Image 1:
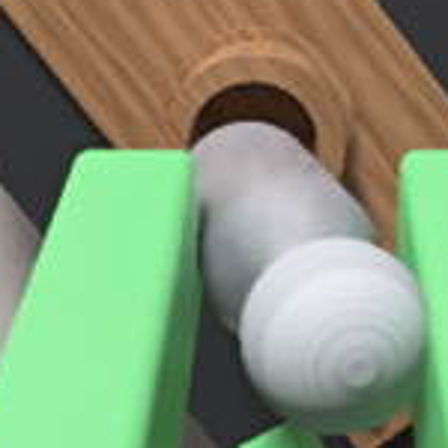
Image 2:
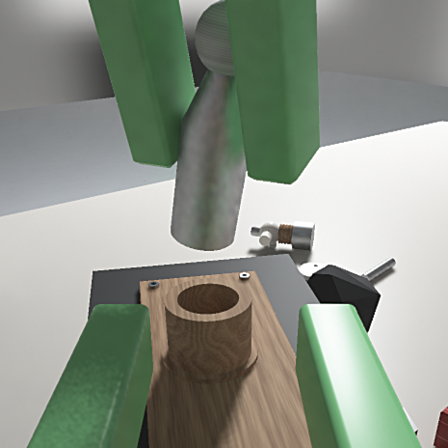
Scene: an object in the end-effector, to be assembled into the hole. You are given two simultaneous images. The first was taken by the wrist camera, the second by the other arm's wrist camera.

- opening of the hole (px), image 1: (253, 145)
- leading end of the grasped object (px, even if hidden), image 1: (246, 192)
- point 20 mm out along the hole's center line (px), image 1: (247, 176)
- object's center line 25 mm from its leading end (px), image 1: (282, 249)
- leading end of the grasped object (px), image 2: (202, 235)
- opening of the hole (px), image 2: (208, 298)
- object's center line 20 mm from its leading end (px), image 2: (212, 166)
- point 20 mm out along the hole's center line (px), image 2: (205, 235)
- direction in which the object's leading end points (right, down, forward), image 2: [-0.15, 0.82, 0.56]
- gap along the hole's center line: 21 mm
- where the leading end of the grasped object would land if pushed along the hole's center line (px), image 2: (205, 300)
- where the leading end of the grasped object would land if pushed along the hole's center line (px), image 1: (253, 158)
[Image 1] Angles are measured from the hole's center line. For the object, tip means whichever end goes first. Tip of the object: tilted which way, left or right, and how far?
11° to the left
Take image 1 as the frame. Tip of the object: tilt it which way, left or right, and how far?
11° to the right
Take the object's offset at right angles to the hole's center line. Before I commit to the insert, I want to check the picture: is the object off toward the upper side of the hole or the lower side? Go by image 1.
It's off toward the lower side in the picture.
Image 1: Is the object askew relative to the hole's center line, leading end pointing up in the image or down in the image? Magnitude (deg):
0°
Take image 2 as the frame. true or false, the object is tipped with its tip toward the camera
false
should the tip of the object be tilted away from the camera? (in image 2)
no
